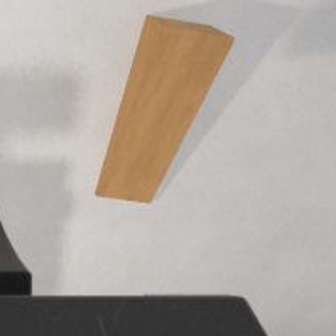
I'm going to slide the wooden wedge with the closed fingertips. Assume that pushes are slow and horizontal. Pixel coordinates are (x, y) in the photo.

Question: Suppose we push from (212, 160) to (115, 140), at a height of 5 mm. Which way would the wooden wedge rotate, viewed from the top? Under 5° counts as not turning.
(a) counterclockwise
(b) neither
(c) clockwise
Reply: c
